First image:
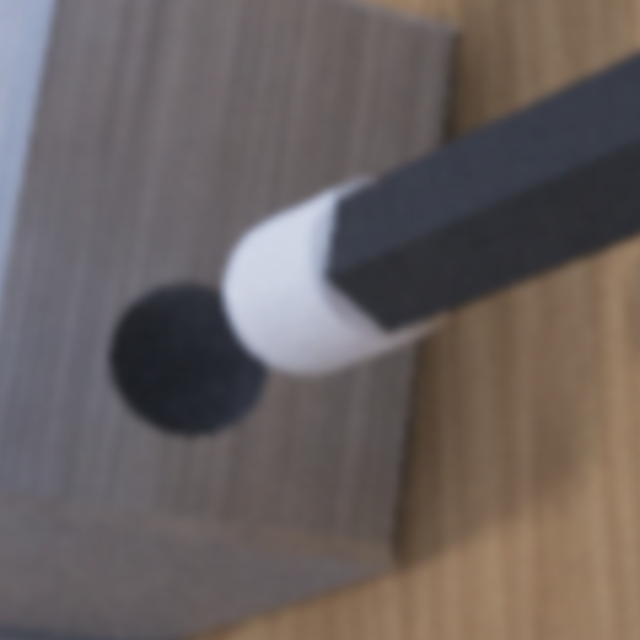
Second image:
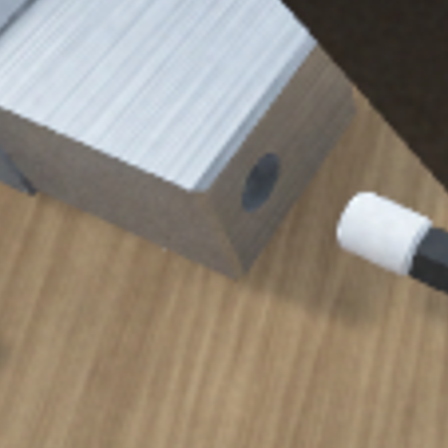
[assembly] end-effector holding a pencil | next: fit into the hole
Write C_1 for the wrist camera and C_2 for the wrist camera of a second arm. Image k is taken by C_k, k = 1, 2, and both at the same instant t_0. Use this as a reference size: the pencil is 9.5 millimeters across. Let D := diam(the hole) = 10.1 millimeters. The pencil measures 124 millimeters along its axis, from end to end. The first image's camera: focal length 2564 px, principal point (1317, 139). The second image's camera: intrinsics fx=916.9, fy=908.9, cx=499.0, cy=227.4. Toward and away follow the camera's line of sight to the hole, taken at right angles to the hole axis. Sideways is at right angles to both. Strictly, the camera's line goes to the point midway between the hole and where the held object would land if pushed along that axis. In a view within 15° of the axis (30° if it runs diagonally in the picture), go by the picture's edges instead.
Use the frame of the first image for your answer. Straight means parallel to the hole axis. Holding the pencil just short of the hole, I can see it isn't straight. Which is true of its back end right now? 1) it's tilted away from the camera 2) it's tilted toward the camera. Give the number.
1

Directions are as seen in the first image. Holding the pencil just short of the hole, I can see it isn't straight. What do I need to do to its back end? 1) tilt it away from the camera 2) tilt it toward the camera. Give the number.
2

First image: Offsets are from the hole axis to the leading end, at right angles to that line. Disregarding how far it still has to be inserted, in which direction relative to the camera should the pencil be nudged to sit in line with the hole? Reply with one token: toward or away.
toward

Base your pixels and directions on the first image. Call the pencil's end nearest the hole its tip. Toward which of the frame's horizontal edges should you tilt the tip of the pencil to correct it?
Toward the bottom edge
